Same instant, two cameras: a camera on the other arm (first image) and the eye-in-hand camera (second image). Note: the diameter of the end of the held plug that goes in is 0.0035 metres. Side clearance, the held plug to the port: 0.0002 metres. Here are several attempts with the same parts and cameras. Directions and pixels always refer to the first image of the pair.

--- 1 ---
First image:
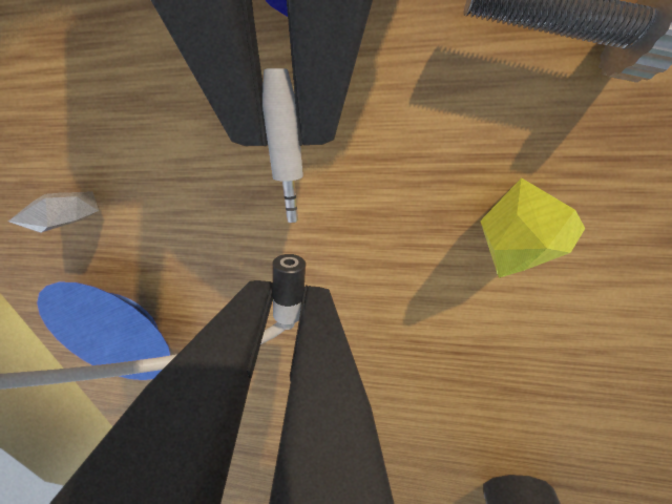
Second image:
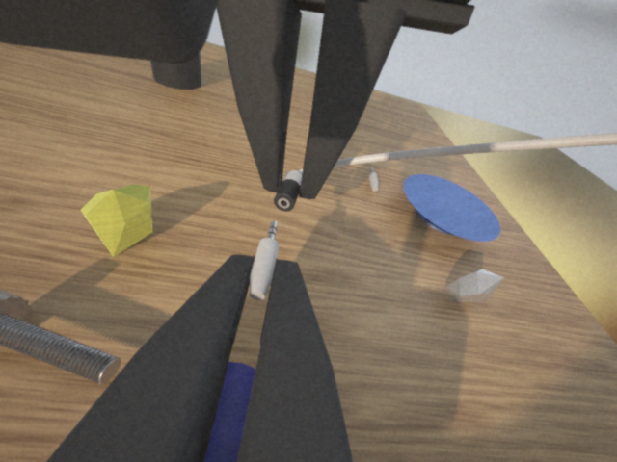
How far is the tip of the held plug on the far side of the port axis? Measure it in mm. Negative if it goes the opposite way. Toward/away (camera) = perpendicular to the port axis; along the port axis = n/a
0.9
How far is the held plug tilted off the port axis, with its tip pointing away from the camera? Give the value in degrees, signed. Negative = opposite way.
-2

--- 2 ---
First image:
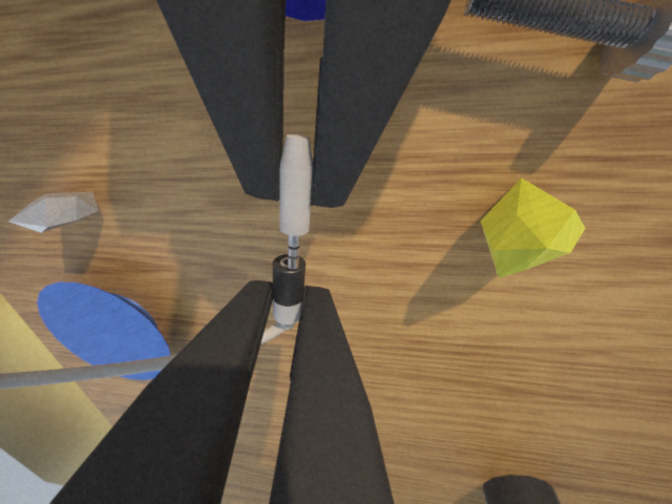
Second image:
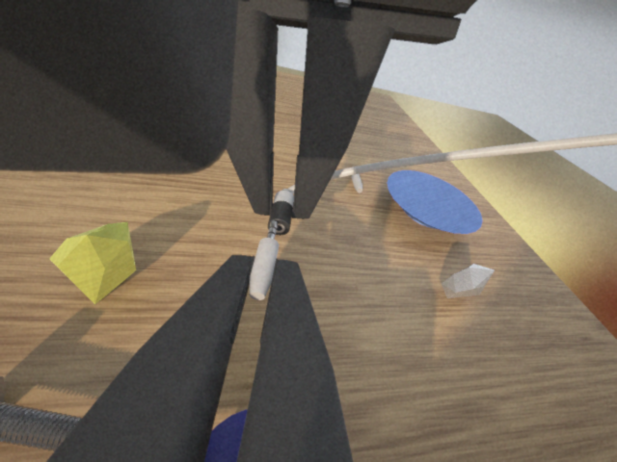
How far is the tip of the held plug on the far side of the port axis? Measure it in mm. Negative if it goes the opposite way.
-4.5
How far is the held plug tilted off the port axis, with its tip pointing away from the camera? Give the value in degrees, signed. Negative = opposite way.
0

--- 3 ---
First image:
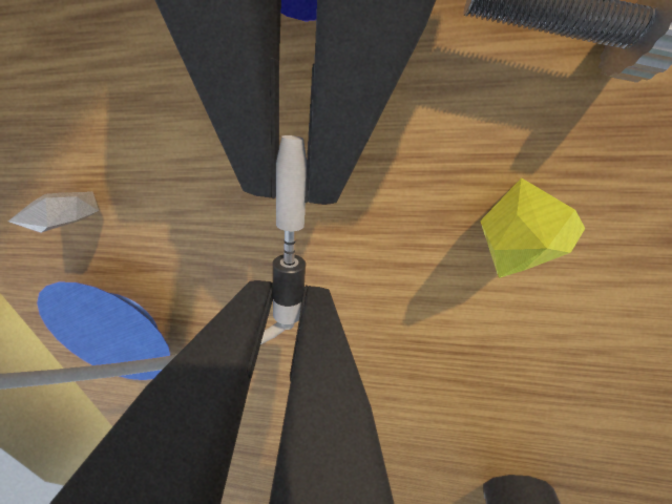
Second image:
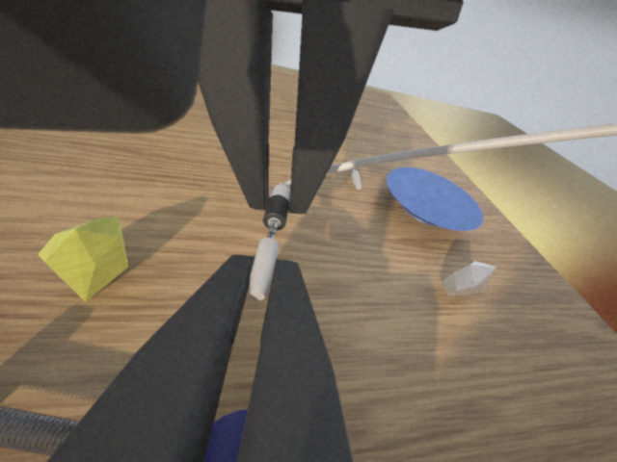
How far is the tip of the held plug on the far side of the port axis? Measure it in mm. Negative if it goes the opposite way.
-0.1
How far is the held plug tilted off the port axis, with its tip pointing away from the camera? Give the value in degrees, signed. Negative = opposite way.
0

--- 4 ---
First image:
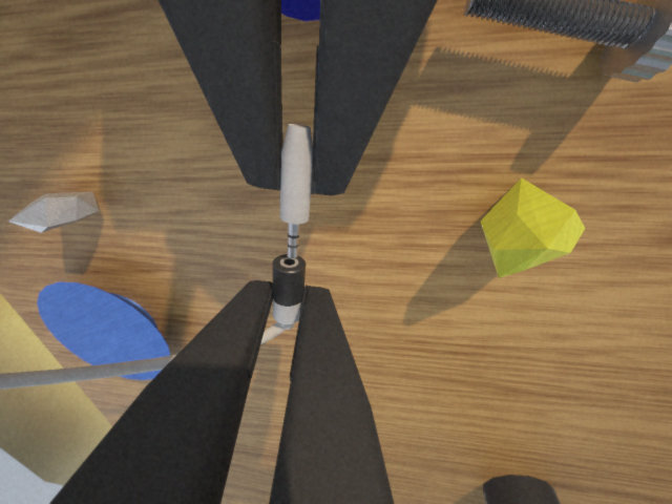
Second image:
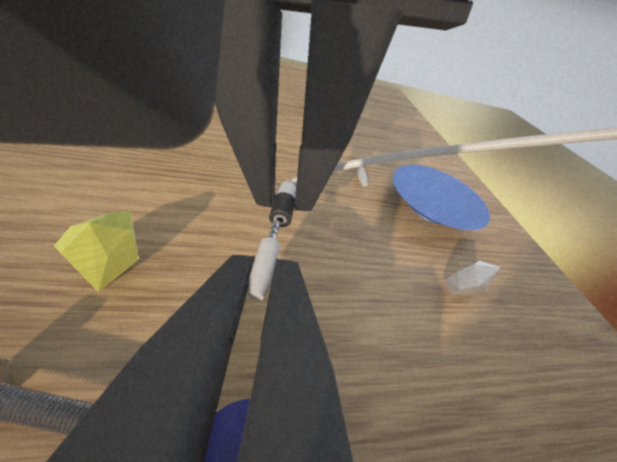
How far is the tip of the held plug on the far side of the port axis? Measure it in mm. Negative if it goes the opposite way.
-1.4
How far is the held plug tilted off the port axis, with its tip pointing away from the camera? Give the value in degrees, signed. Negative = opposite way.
0

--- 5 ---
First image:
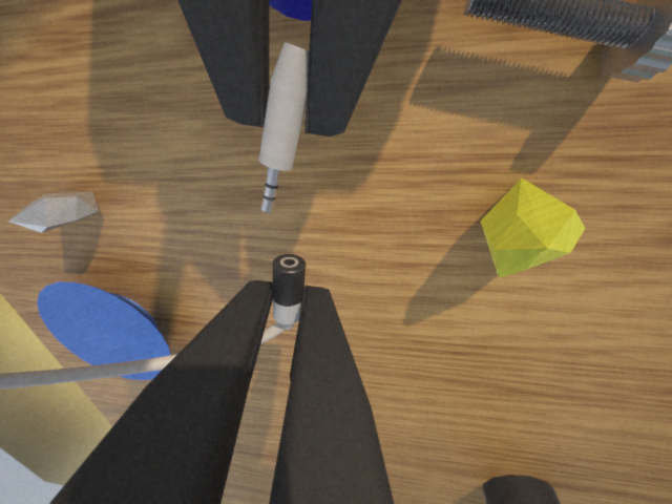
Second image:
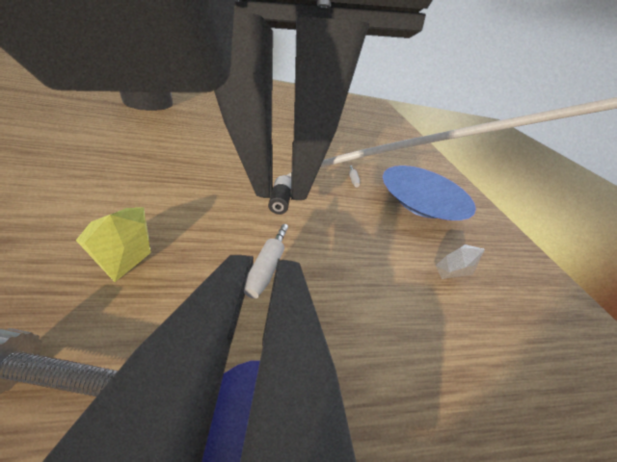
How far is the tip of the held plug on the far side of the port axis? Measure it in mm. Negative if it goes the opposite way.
-2.2
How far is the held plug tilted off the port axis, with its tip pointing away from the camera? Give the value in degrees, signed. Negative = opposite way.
3
